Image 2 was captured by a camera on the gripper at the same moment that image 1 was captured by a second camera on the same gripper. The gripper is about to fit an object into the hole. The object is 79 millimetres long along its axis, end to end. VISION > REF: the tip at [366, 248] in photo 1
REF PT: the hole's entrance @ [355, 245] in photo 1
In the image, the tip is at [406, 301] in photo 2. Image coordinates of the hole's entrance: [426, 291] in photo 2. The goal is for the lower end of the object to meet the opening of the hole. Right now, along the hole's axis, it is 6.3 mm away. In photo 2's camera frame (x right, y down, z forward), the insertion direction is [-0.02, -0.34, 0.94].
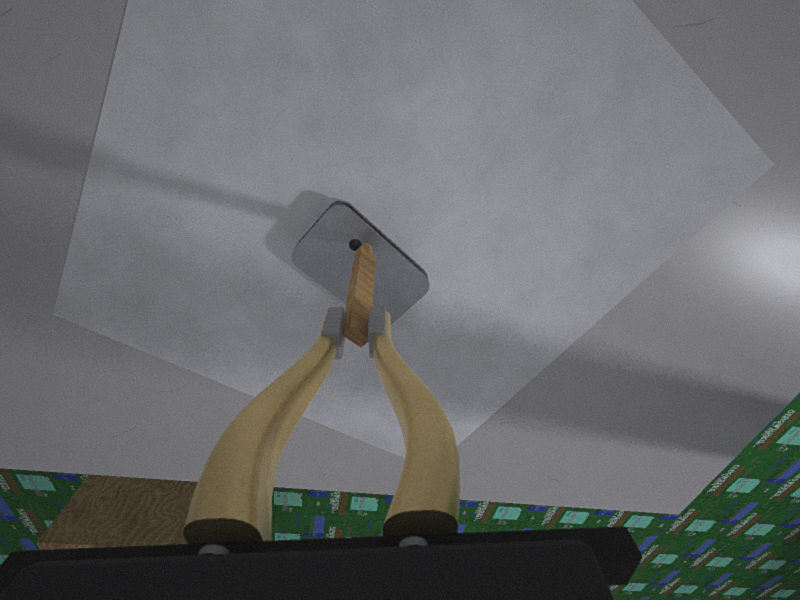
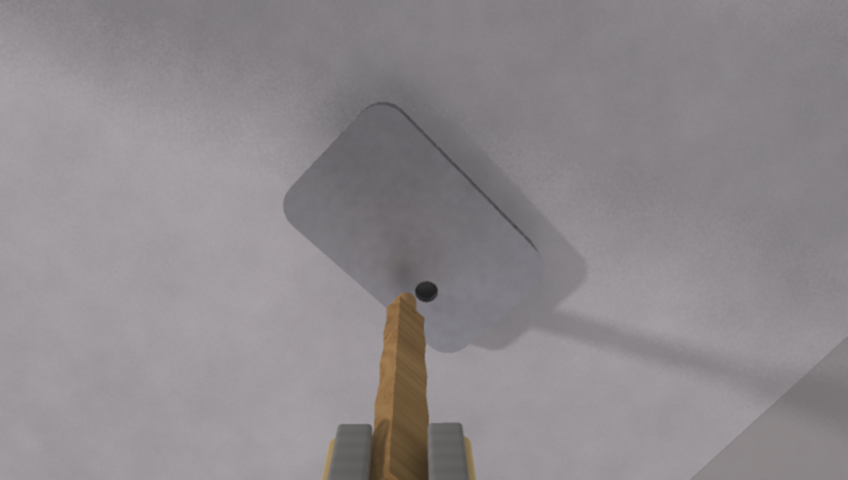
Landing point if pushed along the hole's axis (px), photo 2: [406, 292]
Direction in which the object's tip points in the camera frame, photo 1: [-0.03, -0.54, 0.84]
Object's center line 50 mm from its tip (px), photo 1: [360, 295]
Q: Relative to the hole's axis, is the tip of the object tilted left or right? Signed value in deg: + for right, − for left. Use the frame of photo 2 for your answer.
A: 0
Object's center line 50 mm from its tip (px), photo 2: [402, 394]
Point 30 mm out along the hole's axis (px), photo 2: [429, 339]
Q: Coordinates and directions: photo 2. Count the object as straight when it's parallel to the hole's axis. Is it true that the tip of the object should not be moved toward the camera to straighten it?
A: No
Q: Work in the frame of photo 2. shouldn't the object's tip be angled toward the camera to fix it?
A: yes
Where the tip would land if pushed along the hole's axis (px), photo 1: [366, 244]
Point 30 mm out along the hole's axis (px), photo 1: [350, 267]
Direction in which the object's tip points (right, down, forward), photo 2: [-0.02, -0.30, 0.95]
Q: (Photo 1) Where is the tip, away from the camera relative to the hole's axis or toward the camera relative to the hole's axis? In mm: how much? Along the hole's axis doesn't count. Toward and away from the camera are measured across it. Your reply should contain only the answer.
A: Toward, 1.8 mm
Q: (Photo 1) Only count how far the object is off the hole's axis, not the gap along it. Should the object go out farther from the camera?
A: Yes
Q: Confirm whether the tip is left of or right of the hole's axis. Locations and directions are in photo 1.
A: Right
